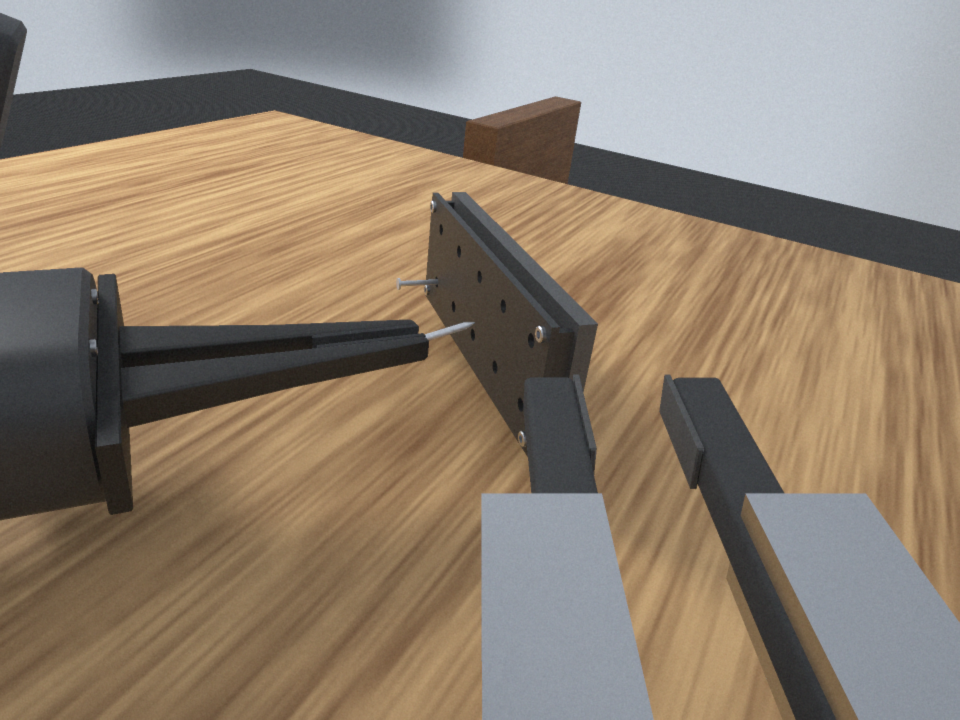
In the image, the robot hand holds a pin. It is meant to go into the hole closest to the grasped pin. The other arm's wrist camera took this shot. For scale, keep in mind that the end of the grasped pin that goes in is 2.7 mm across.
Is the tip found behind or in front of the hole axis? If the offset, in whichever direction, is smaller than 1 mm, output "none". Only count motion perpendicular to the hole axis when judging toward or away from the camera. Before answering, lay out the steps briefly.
Tip at (474, 322), hole at (503, 306)
Gap along the axis ≈ 13.6 mm
Pushed straight in, it lands at (507, 320)
Its miss has a component of 3.6 px toward the viewer
Scale that way ≈ 0.97 px/mm
Offset = 3.6 / 0.97 = 3.7 mm
Answer: in front
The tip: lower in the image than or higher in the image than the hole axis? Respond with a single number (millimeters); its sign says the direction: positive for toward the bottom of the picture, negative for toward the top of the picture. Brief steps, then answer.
Tip at (474, 322), hole at (503, 306)
Gap along the axis ≈ 13.6 mm
Pushed straight in, it lands at (507, 320)
Its miss has a component of 14.5 px toward the bottom of the picture
Scale that way ≈ 2.56 px/mm
Offset = 14.5 / 2.56 = 5.7 mm
Answer: 5.7
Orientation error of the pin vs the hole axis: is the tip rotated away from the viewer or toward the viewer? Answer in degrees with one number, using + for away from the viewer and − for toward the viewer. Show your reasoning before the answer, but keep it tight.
Tip at (474, 322)
10 mm back along its center line: (450, 330)
If it were straight, that would be at (450, 324)
The difference has a component of 0.6 px away from the viewer
At about 0.81 px/mm, that's 0.6 / 0.81 = 0.7 mm
Its tail end leans asin(0.7 / 10) = 4° that way, so its tip points toward the viewer
Answer: -4
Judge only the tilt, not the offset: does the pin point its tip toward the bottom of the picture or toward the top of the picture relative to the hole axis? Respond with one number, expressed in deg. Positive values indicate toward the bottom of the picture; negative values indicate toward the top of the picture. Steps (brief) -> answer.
Tip at (474, 322)
10 mm back along its center line: (450, 330)
If it were straight, that would be at (450, 324)
The difference has a component of 5.9 px toward the bottom of the picture
At about 2.64 px/mm, that's 5.9 / 2.64 = 2.2 mm
Its tail end leans asin(2.2 / 10) = 13° that way, so its tip points toward the top of the picture
Answer: -13
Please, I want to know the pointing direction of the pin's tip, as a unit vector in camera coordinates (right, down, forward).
[0.92, -0.30, 0.25]
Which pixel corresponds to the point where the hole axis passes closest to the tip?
(470, 308)
